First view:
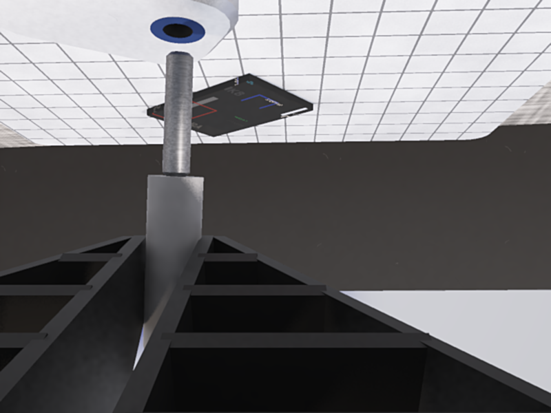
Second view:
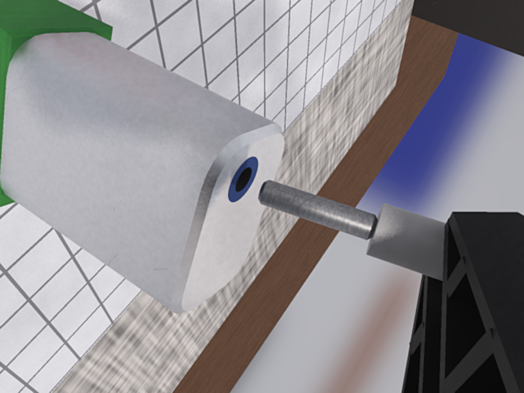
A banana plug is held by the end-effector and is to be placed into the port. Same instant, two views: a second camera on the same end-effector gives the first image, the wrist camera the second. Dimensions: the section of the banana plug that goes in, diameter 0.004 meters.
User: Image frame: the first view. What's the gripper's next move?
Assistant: Tilt the banana plug's rear end 14° towards the camera, pivoting on its tip. Shift the banana plug 0.6 mm away from the camera. Then push it straight in.
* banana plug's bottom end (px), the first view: [180, 53]
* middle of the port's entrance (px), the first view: [177, 30]
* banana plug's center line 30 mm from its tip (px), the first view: [173, 256]
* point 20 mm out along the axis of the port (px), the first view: [173, 161]
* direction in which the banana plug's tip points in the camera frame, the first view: [0.04, -1.00, -0.07]
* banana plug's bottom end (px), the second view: [261, 190]
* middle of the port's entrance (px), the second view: [243, 179]
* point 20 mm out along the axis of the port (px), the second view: [355, 241]
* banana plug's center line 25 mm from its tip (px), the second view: [421, 244]
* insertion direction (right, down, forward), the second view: [-0.82, -0.46, 0.35]
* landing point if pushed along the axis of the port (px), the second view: [241, 179]
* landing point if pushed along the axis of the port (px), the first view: [180, 28]

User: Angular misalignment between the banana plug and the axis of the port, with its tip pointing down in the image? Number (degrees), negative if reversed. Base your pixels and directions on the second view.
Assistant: 10

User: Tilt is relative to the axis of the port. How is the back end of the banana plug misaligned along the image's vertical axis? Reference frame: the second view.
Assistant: Tilted up

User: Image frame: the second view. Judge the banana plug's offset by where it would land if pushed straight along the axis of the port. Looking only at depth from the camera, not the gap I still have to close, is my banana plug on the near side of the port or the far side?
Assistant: It's on the near side.

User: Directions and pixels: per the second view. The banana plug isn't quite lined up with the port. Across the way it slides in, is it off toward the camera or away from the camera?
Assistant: toward
